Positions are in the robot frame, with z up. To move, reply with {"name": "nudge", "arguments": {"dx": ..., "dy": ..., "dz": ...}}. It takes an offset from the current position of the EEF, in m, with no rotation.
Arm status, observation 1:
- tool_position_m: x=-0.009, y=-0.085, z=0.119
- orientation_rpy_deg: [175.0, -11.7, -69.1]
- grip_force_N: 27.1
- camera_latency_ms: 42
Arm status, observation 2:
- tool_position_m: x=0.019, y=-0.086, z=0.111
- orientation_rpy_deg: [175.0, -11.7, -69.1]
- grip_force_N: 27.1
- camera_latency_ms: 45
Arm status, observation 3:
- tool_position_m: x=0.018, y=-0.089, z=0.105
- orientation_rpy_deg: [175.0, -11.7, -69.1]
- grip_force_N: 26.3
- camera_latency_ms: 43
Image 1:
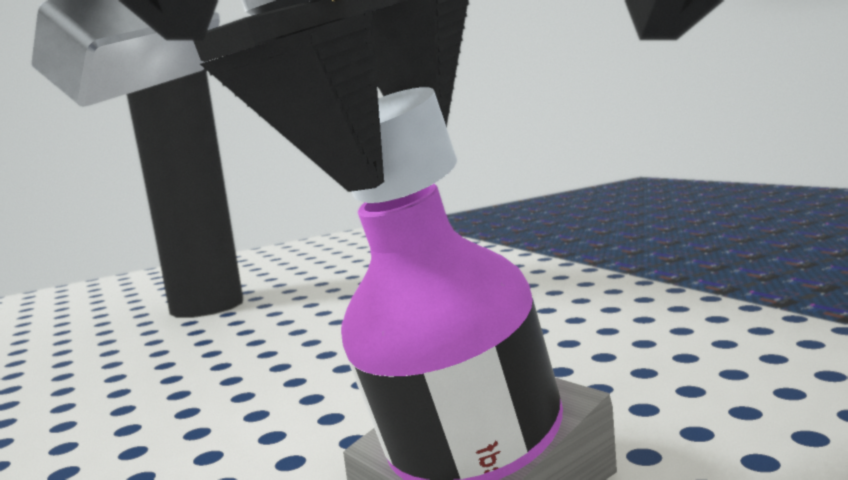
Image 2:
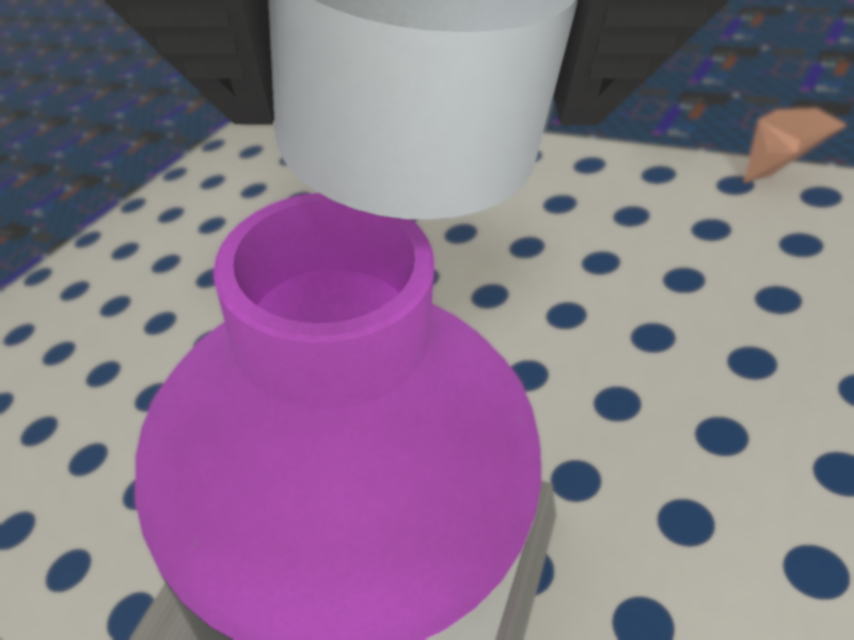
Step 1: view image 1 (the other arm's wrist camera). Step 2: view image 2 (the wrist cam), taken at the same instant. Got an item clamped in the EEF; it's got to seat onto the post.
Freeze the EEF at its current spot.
{"name": "nudge", "arguments": {"dx": 0.000, "dy": 0.000, "dz": 0.000}}
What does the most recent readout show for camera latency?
43 ms
